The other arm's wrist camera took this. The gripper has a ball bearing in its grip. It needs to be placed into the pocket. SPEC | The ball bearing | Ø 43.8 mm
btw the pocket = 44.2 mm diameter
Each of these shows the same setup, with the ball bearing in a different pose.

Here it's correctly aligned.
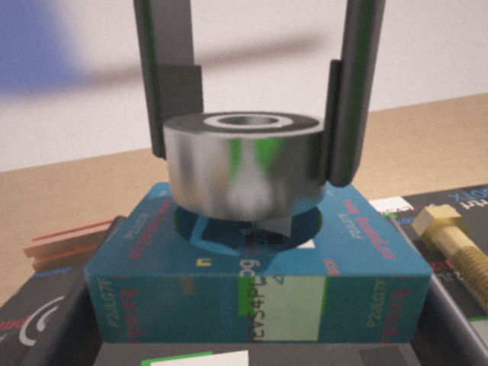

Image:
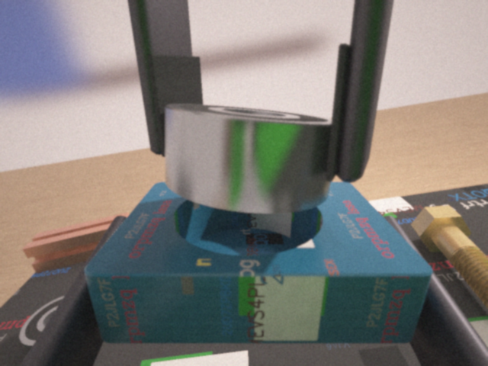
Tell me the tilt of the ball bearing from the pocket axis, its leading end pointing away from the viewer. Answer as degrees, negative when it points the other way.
-3
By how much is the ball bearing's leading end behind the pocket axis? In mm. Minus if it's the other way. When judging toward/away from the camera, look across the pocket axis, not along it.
-3
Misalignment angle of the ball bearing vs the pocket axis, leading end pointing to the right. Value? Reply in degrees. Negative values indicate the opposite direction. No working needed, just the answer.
-5
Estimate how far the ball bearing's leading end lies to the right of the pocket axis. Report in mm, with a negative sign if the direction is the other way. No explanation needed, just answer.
0
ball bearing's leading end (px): [247, 180]
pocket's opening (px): [247, 212]
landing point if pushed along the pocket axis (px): [247, 217]

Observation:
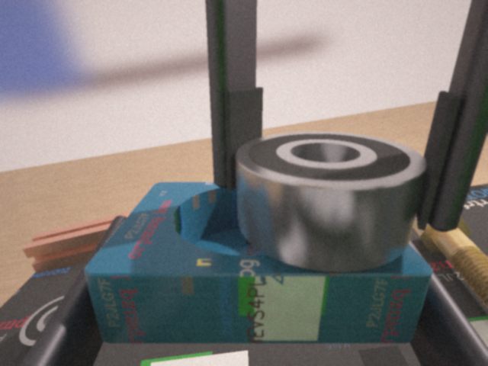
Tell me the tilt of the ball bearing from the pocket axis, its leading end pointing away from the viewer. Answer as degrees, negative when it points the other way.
2
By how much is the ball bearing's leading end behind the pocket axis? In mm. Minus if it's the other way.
-6
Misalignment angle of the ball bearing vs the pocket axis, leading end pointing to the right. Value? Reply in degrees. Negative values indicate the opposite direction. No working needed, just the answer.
1
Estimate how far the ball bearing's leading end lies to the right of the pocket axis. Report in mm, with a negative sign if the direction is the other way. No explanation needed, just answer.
20
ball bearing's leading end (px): [318, 216]
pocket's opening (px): [247, 212]
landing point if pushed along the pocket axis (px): [317, 225]

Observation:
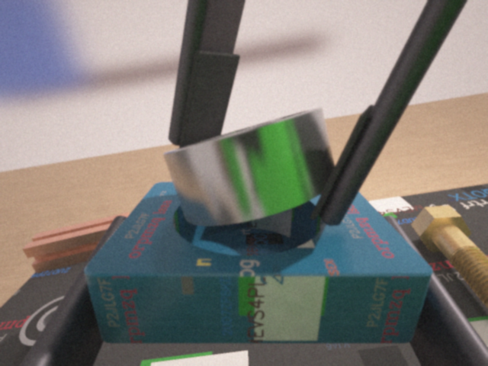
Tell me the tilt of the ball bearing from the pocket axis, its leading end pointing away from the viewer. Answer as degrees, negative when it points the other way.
-9
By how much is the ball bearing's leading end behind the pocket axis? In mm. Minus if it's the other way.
-2
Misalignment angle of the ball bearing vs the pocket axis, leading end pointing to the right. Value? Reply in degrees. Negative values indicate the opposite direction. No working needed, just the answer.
16
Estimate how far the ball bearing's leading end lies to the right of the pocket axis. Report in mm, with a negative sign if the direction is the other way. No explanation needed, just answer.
3
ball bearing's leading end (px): [259, 192]
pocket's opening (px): [247, 212]
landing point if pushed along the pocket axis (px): [258, 214]

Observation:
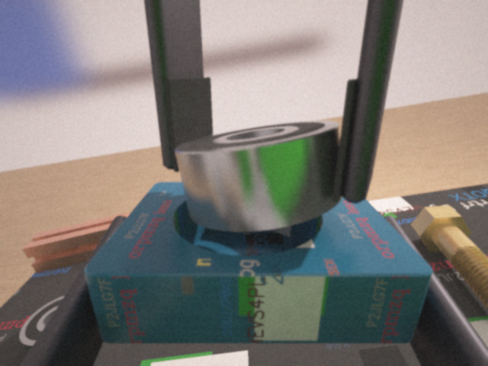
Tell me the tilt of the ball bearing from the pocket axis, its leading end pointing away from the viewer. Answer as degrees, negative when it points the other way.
-5
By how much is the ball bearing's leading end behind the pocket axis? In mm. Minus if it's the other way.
-1
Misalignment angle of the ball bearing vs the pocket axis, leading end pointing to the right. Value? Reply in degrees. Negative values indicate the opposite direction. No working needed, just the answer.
9
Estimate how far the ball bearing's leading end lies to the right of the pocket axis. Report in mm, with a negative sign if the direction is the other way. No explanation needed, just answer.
5
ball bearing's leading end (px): [264, 197]
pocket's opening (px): [247, 212]
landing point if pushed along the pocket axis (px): [263, 213]

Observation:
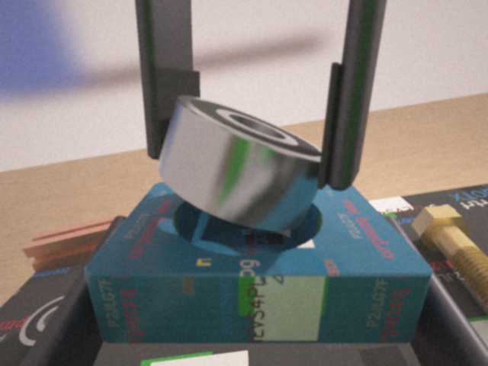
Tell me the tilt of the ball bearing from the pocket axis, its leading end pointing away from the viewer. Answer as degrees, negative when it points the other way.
0
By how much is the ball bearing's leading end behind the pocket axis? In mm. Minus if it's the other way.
0
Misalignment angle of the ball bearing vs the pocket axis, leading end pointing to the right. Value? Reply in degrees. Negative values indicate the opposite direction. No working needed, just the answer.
-21
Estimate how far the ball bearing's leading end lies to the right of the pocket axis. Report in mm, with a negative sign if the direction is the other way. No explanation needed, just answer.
-4
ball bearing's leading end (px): [233, 185]
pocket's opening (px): [247, 212]
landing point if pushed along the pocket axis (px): [234, 212]

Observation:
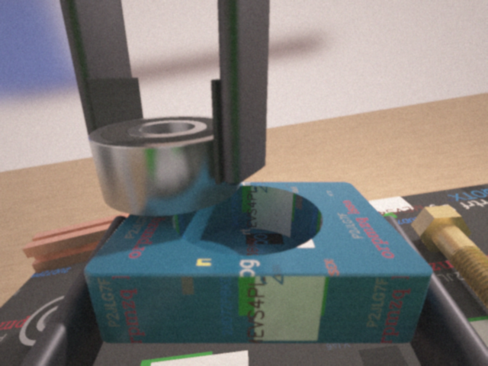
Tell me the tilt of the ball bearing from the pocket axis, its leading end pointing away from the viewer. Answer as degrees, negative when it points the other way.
2
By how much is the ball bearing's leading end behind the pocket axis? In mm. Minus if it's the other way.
14
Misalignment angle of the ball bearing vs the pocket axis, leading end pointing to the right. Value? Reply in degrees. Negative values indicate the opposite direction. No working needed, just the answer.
1
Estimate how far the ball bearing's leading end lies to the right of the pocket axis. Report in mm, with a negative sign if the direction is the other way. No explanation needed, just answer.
-22
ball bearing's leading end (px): [175, 183]
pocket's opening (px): [247, 212]
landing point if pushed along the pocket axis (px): [176, 197]

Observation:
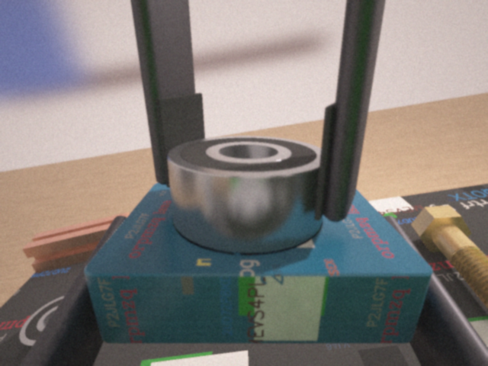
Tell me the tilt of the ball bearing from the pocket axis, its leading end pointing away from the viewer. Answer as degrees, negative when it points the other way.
-1
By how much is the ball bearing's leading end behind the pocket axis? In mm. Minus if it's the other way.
0
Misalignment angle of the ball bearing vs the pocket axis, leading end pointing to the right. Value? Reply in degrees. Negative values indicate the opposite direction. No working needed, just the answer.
-1
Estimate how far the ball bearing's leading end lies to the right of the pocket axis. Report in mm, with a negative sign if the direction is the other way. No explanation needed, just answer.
0
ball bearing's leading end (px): [247, 210]
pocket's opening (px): [247, 212]
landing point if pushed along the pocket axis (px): [247, 212]
